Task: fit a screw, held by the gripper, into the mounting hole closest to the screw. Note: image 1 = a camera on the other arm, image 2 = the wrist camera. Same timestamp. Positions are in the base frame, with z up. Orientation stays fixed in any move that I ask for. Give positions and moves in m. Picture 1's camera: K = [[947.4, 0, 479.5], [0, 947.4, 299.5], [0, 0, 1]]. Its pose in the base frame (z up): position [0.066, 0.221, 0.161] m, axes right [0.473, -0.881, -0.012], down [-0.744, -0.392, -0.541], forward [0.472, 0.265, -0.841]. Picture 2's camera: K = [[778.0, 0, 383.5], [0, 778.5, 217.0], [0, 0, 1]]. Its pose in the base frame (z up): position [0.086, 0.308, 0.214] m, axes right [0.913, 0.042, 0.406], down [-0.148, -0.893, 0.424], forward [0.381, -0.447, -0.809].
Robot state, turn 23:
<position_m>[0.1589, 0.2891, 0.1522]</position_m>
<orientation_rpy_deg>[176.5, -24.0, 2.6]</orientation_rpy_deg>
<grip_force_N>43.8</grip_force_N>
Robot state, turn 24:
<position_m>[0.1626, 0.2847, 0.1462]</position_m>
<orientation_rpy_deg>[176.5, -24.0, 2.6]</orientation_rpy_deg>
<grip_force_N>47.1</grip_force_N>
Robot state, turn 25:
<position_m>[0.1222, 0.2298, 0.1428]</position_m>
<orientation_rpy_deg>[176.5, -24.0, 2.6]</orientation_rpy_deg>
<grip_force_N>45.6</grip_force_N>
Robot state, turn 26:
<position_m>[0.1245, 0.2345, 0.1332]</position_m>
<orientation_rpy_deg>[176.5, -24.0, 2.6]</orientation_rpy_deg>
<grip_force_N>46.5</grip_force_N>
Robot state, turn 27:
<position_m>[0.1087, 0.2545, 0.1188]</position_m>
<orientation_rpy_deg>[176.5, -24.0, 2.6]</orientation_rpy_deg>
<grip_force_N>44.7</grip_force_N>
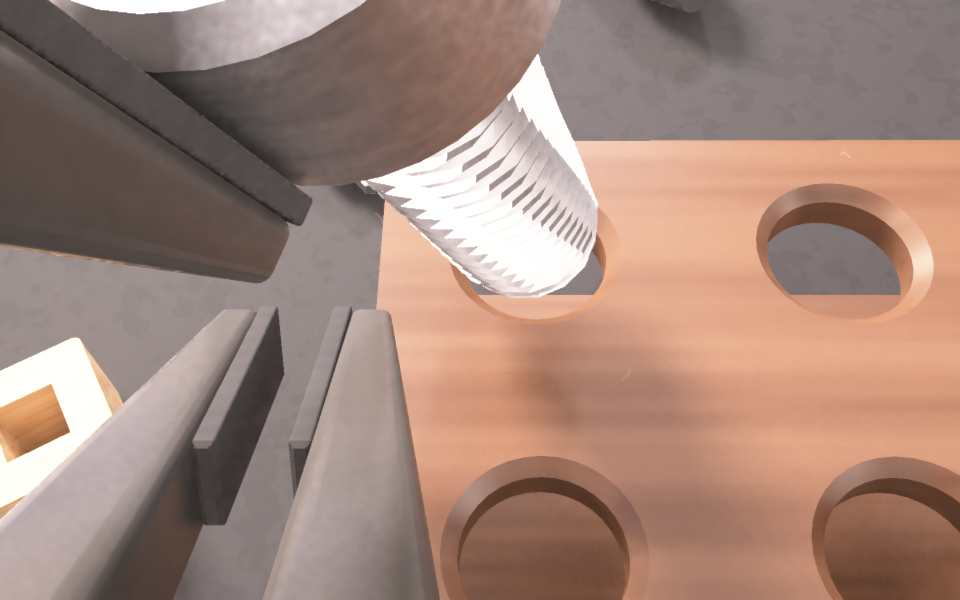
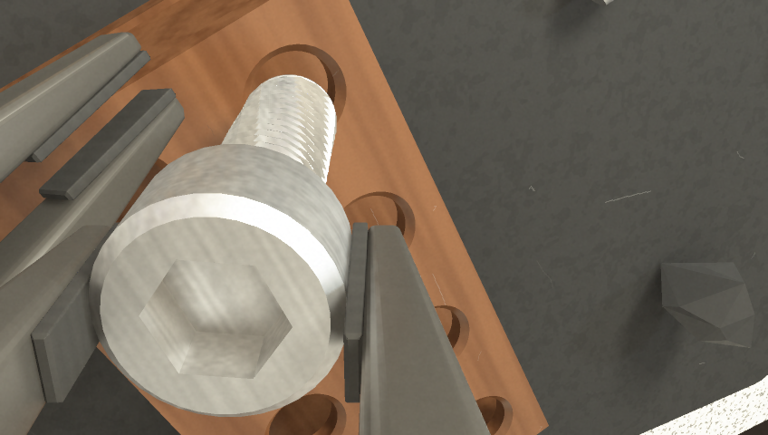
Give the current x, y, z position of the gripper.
[0.1087, 0.2545, 0.1188]

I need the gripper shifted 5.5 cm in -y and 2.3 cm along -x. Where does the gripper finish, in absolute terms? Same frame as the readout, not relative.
[0.0857, 0.1995, 0.1188]
